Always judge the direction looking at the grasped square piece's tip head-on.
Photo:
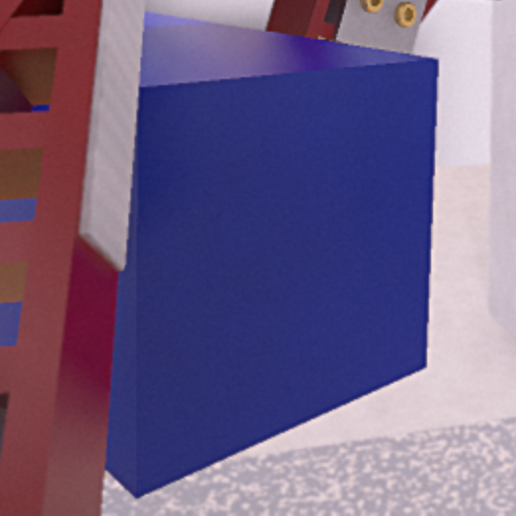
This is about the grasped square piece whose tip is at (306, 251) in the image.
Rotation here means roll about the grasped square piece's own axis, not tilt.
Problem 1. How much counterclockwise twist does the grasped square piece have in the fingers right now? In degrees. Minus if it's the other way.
+19
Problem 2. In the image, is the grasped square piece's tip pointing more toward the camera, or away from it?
toward
